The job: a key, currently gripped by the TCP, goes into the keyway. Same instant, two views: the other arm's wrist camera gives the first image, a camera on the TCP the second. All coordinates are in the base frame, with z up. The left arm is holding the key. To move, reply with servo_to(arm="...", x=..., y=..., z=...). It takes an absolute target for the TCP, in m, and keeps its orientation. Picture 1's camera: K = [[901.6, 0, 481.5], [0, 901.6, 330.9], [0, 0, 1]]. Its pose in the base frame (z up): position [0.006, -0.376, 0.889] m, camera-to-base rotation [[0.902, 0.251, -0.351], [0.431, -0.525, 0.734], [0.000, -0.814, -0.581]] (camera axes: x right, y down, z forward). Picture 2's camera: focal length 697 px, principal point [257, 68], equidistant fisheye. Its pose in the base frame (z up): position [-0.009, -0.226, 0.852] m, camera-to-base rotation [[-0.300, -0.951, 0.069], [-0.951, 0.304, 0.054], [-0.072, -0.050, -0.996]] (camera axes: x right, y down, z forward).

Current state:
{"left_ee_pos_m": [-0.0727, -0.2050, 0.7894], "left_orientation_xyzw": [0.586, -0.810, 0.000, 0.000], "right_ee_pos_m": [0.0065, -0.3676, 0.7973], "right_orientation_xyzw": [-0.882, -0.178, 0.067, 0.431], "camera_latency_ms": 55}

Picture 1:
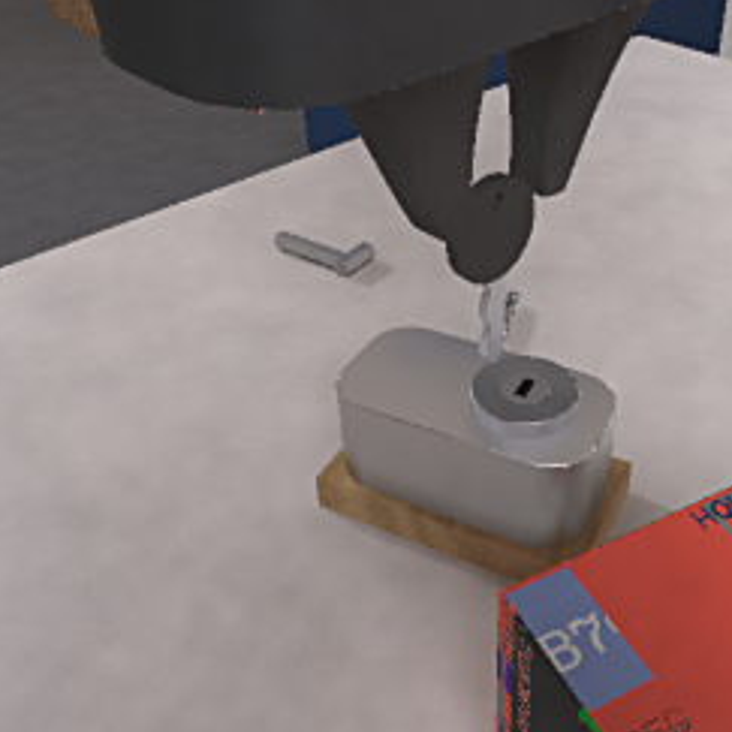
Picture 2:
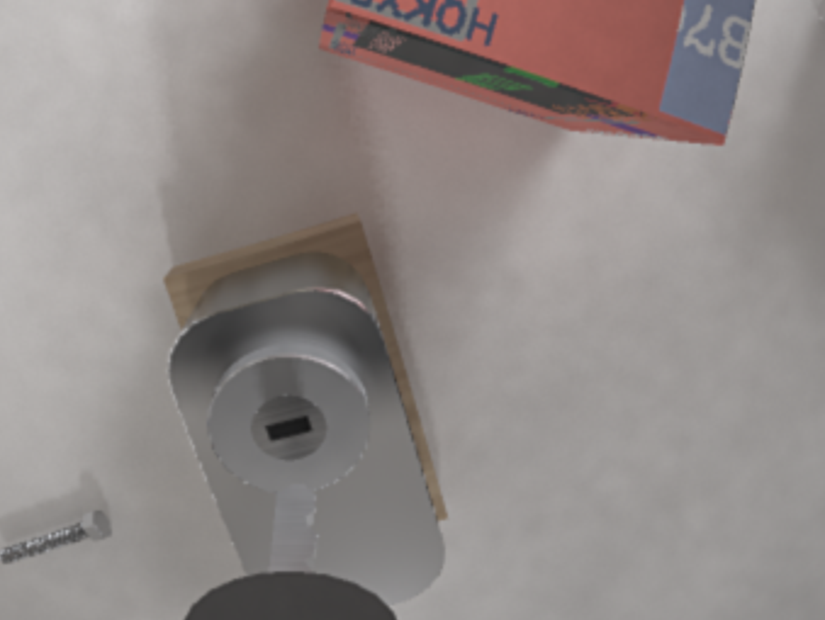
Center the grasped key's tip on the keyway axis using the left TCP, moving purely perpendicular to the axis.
servo_to(arm="left", x=-0.0624, y=-0.2062, z=0.7894)
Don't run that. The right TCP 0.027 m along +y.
servo_to(arm="right", x=0.0065, y=-0.3406, z=0.7973)
